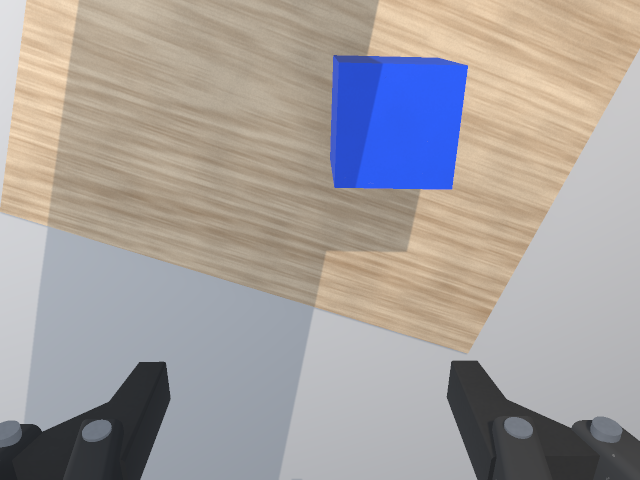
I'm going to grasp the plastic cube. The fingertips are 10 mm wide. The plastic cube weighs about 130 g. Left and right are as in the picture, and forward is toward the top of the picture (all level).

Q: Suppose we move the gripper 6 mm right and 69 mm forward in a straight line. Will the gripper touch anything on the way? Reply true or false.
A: false
